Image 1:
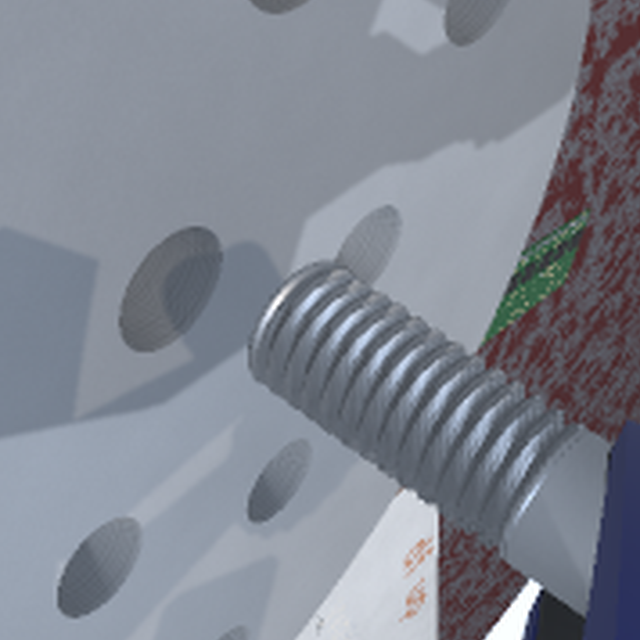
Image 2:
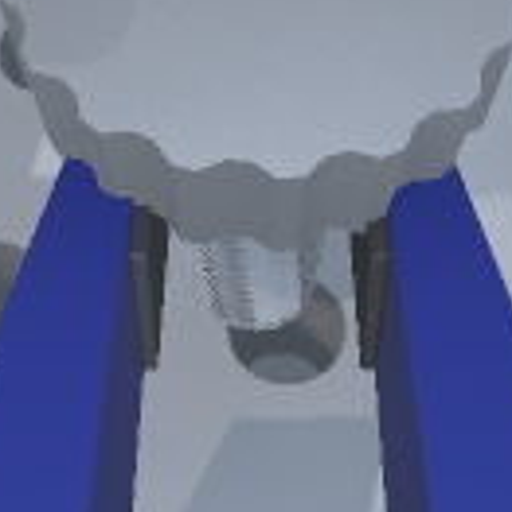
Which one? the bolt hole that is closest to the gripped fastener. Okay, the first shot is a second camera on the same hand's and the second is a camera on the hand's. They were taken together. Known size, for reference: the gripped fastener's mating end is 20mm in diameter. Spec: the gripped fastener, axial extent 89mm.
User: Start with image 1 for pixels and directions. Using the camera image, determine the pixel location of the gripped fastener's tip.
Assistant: (295, 320)

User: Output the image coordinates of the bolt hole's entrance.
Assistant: (172, 290)

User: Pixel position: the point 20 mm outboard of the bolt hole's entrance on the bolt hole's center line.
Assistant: (269, 357)

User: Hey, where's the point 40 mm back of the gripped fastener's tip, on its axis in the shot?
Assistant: (529, 482)

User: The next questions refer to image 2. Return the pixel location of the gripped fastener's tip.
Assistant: (253, 272)

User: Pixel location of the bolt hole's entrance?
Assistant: (286, 328)

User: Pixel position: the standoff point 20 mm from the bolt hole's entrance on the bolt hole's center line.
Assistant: (289, 289)

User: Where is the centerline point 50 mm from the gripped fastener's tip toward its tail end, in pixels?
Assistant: (258, 129)

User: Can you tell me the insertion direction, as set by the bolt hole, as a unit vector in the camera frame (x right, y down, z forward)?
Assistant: [0.00, 0.52, 0.86]

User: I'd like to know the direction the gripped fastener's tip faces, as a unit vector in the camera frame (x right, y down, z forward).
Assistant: [-0.02, 0.50, 0.86]

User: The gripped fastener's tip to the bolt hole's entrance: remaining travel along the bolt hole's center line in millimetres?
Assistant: 20.7 mm

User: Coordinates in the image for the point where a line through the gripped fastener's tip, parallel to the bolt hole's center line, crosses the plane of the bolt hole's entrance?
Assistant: (254, 314)

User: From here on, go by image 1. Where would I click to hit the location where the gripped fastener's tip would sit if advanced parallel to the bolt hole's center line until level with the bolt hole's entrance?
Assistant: (192, 252)

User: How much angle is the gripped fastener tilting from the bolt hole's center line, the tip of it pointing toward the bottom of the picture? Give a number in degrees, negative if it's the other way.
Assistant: -1

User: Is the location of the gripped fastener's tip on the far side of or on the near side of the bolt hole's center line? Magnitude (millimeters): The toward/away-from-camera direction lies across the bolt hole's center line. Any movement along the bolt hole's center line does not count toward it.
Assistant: Near side, 1.0 mm

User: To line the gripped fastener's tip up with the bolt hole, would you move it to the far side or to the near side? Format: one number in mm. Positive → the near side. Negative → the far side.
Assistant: -1.0

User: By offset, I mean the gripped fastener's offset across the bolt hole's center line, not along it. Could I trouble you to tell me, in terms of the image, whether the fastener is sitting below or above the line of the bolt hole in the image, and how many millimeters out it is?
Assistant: Above, 6.2 mm

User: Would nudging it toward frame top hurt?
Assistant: Yes

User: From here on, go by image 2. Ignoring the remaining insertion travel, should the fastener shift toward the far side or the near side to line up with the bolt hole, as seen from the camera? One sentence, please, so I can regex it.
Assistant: It should shift toward the near side.

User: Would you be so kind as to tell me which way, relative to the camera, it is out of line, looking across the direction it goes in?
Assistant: Away from the camera
